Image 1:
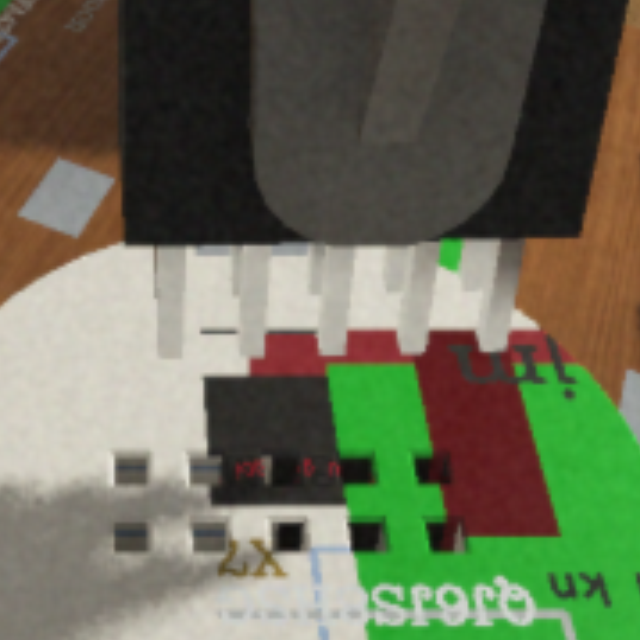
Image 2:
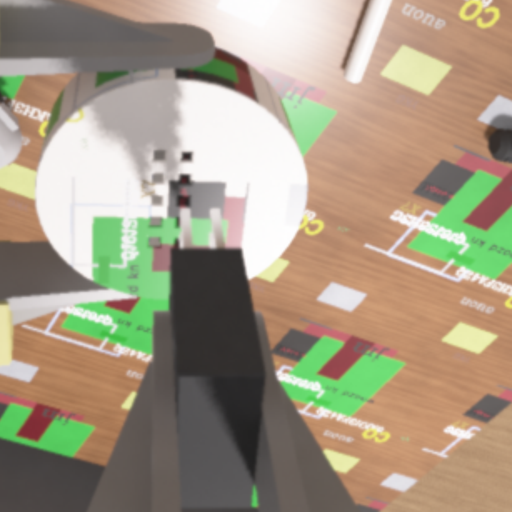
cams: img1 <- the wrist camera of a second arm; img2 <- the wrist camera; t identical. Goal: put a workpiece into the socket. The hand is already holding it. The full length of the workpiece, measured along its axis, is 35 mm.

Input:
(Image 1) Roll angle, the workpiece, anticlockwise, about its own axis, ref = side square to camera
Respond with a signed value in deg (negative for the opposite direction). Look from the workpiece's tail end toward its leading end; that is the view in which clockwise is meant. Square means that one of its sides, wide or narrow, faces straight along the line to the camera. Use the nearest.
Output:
12
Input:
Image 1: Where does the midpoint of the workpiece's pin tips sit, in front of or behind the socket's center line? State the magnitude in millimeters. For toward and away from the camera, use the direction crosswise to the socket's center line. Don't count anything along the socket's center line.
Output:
4.8 mm behind
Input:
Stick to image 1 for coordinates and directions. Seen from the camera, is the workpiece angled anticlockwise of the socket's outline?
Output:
Yes
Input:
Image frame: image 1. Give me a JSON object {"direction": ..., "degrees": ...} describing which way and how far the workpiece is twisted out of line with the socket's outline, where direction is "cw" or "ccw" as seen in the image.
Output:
{"direction": "ccw", "degrees": 2}
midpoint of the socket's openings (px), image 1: (284, 500)
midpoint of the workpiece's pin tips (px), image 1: (324, 314)
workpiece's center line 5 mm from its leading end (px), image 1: (330, 258)
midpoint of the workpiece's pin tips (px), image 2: (197, 258)
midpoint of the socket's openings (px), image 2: (170, 200)
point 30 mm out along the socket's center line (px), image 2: (177, 328)
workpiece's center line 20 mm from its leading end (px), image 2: (207, 353)
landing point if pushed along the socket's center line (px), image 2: (192, 211)
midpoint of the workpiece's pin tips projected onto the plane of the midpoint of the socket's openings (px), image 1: (312, 443)
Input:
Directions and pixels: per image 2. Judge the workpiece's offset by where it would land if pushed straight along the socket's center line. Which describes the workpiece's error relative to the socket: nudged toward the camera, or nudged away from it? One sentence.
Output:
It's nudged away from the camera.
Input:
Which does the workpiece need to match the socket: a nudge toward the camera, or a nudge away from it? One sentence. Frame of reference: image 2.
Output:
It needs a nudge toward the camera.
